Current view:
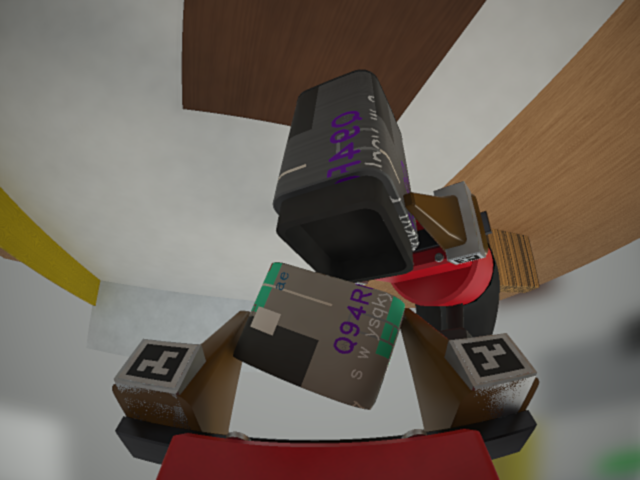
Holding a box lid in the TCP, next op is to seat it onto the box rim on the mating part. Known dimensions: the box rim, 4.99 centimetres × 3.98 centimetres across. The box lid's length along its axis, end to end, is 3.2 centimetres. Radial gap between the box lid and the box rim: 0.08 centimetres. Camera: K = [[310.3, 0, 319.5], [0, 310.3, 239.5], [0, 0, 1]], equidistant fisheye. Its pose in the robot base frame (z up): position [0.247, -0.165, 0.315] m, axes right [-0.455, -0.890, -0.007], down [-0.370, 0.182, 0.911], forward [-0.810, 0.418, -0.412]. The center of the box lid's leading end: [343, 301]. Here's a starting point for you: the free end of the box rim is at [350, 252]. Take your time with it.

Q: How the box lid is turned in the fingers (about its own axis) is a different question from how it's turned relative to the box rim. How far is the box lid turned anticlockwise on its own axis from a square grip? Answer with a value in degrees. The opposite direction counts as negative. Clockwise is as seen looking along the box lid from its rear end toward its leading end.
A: 11.7
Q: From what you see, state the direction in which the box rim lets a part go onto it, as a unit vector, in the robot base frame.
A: [-0.18, 0.02, -0.98]
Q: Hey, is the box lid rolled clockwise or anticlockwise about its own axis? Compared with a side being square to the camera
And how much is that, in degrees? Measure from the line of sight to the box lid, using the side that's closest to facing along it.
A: anticlockwise, 12.5 degrees
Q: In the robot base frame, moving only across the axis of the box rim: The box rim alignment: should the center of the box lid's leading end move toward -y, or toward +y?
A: -y
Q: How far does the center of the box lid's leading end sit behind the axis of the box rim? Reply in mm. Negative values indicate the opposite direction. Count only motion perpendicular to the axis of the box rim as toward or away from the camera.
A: 6.9
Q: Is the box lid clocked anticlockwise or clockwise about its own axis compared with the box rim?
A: clockwise
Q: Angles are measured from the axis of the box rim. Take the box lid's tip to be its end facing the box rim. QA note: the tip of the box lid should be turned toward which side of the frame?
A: Left
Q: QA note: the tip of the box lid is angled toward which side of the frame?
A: Right
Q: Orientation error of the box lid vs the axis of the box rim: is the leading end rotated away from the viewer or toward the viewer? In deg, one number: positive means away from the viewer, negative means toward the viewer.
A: -10.2
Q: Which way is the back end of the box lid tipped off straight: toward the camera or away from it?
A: The back end is tipped away from the camera.
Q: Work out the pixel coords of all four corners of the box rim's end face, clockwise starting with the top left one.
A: [269, 227], [379, 197], [416, 272], [331, 286]
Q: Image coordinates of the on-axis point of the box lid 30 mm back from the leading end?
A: [315, 378]
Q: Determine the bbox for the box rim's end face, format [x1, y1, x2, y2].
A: [269, 197, 416, 286]
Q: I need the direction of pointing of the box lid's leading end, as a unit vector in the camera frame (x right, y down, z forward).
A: [0.35, -0.87, 0.36]
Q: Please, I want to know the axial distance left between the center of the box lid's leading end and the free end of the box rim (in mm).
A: 17.3 mm
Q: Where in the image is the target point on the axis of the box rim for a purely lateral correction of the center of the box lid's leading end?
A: [349, 293]
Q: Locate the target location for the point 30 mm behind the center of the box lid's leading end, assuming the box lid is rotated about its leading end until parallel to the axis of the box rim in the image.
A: [339, 382]
